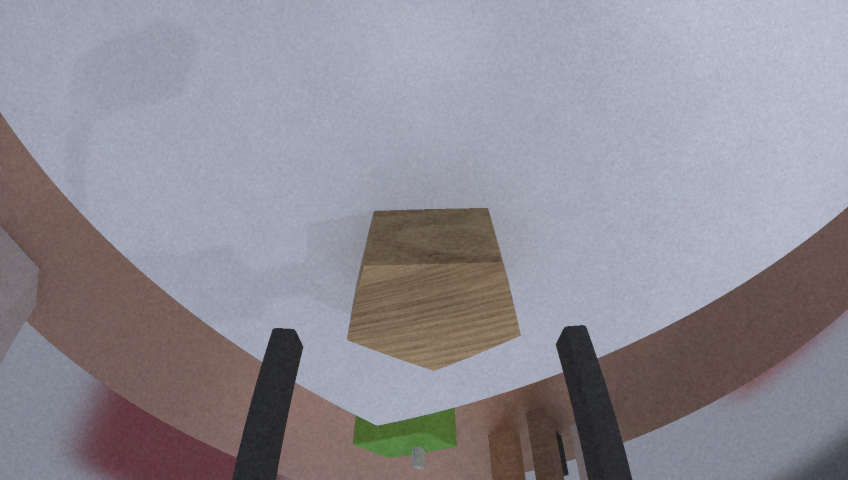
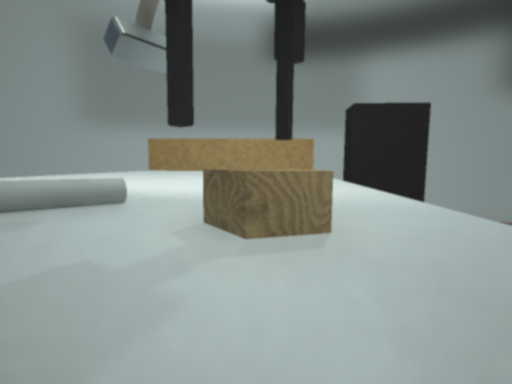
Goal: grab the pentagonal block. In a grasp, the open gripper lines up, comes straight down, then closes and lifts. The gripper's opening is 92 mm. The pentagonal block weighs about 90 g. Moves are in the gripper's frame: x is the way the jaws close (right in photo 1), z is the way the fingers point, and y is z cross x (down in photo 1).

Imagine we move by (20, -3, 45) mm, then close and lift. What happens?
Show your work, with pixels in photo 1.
Open fingertips: (367, 247) and (574, 245)
Their height above the table: 13 mm
Way in: a finger hits the pentagonal block at (357, 292).
Answer: A finger hits the pentagonal block on the way in.
